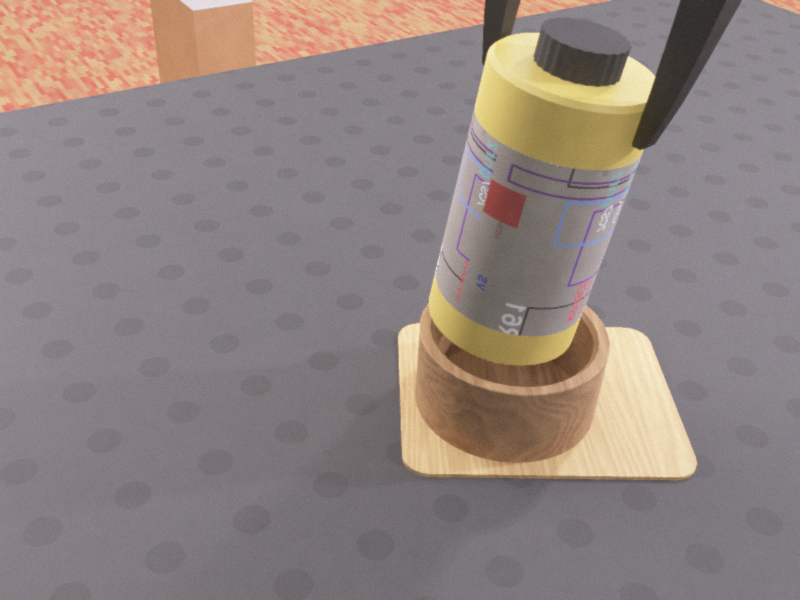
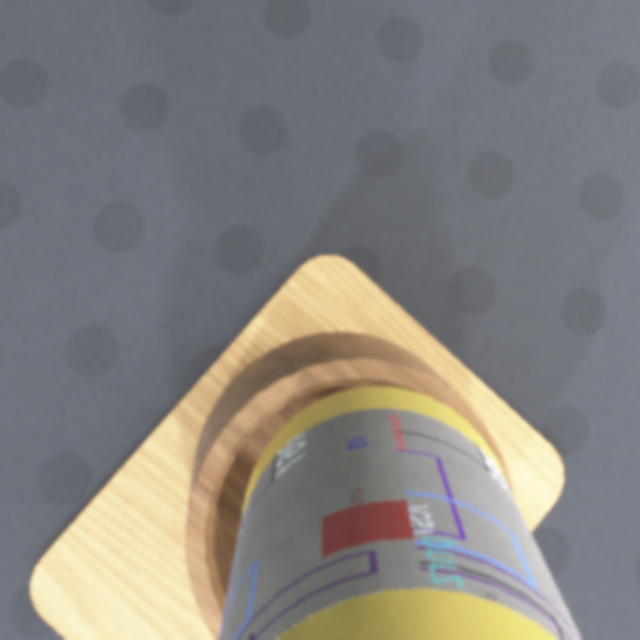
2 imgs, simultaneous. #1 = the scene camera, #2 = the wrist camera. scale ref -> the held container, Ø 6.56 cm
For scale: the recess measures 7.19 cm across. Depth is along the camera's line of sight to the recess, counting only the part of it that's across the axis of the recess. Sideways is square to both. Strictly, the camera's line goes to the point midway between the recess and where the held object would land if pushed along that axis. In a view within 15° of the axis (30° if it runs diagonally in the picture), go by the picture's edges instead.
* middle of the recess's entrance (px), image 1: [514, 330]
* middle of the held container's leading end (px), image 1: [500, 318]
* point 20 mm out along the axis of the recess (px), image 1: [519, 294]
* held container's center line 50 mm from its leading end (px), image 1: [528, 225]
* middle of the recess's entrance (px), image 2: [355, 531]
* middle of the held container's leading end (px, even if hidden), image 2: [376, 516]
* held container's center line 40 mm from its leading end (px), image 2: [388, 606]
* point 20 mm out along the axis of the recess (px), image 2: [366, 564]
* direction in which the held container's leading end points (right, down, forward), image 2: [-0.02, 0.02, 1.00]
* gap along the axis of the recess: 7 mm
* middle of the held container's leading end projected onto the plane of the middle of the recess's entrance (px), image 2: [371, 506]
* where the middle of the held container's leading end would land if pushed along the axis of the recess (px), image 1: [498, 331]
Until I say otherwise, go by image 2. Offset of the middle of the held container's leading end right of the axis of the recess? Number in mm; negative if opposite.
6
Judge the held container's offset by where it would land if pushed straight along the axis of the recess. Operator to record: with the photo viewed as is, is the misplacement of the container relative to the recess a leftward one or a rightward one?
Rightward
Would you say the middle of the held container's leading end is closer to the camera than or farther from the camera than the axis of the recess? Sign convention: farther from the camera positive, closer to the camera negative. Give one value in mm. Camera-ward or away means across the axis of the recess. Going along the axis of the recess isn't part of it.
-4
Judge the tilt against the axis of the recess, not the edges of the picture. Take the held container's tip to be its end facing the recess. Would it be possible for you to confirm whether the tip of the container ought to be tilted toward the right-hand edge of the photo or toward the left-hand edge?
It ought to be tilted toward the left-hand edge.
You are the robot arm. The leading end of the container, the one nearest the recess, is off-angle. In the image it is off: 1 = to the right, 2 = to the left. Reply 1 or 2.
1
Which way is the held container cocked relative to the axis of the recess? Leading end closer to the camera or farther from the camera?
closer
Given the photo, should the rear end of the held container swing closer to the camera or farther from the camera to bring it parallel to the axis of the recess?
closer
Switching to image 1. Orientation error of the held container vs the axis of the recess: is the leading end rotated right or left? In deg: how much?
left, 7.2 degrees
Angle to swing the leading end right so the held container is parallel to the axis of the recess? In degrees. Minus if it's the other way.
7.2
